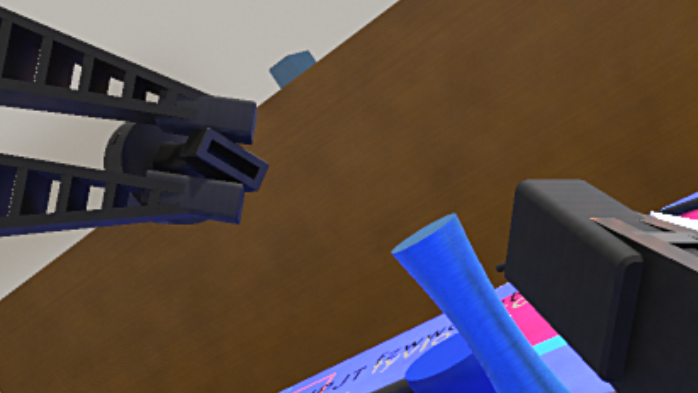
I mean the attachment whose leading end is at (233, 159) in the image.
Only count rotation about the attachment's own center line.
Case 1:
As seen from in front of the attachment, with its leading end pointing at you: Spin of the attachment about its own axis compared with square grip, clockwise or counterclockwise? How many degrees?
clockwise, 17 degrees
